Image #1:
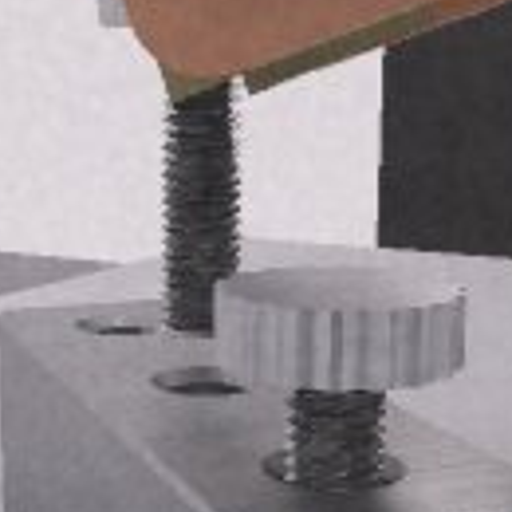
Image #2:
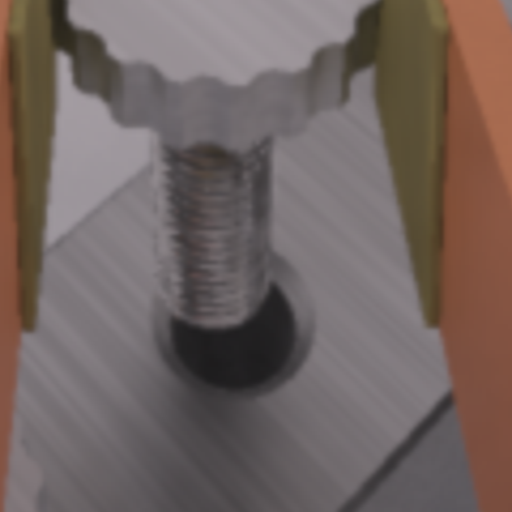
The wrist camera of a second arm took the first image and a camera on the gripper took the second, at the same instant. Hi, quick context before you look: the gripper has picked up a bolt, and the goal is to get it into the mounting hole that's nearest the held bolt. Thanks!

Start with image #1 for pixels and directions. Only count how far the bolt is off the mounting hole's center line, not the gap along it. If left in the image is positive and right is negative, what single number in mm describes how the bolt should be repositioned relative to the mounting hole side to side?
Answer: -0.7 mm
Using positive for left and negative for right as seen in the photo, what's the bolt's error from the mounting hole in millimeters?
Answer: +0.7 mm
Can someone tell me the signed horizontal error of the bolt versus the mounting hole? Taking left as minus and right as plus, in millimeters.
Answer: -0.7 mm
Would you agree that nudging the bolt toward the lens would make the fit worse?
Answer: Yes
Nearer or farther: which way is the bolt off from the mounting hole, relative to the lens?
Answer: Nearer
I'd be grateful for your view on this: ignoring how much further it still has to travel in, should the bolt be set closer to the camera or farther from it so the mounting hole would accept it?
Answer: farther
